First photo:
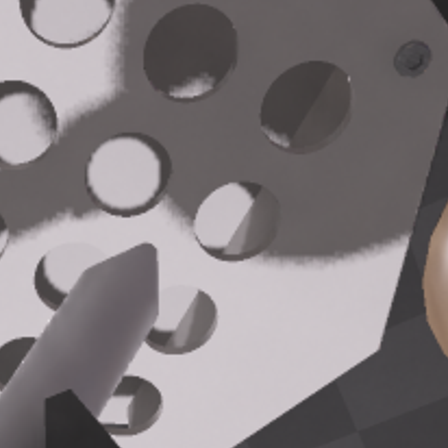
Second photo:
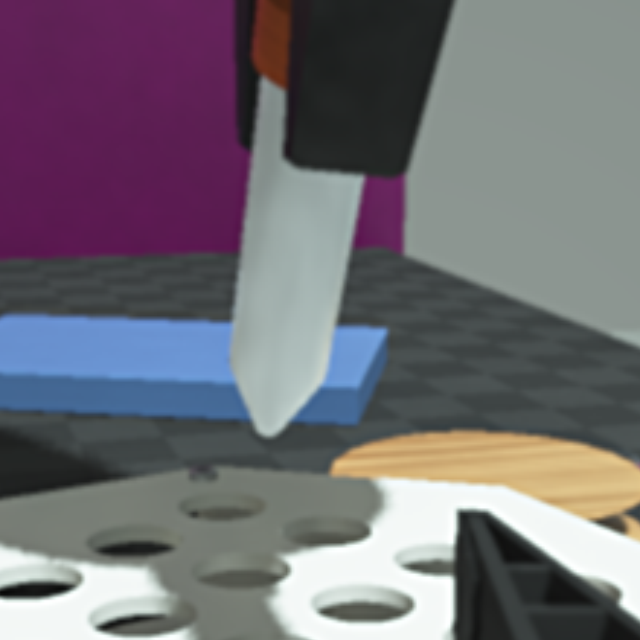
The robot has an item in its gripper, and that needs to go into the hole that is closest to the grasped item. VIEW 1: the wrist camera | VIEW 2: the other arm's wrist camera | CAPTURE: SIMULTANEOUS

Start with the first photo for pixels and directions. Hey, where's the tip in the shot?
(148, 251)

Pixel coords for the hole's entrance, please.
(128, 175)

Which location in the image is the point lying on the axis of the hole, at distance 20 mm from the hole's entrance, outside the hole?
(135, 225)

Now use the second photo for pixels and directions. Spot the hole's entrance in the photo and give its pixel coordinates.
(242, 570)

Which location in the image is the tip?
(267, 428)

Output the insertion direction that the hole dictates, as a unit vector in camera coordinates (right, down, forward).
[-0.01, 0.92, 0.38]

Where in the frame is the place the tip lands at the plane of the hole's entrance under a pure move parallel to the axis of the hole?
(269, 567)

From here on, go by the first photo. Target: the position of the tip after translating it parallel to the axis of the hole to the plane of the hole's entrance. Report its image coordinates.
(139, 195)

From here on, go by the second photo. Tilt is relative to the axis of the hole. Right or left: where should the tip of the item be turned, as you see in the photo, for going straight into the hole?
right

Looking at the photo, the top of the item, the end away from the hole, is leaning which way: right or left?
right

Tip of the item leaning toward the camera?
No

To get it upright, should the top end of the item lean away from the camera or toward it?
away
